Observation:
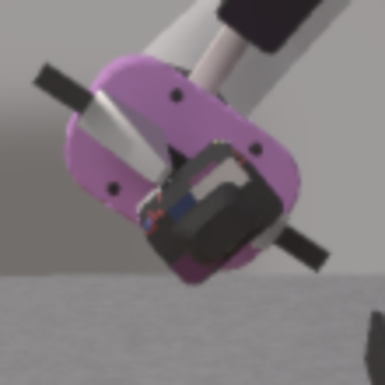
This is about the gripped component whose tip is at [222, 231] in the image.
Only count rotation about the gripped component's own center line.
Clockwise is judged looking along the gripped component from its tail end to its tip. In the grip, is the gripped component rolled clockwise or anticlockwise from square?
Anticlockwise

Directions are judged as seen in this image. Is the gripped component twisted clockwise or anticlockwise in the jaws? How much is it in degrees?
15° clockwise
